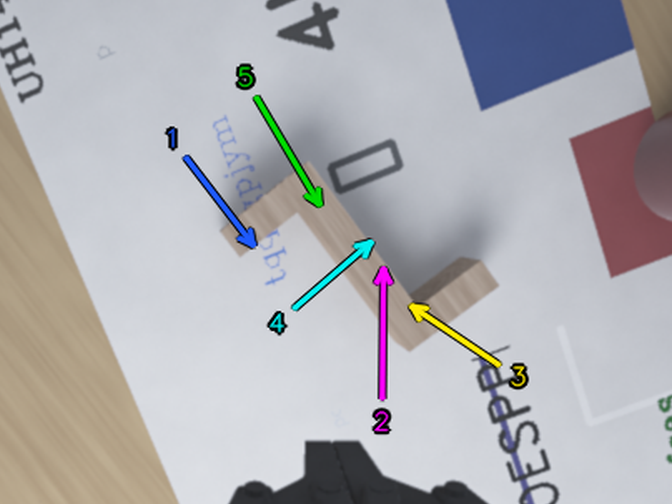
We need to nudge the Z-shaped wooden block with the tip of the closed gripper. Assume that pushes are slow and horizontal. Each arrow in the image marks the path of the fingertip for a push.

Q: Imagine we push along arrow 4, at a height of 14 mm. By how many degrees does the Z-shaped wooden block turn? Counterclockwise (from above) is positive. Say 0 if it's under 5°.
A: 0
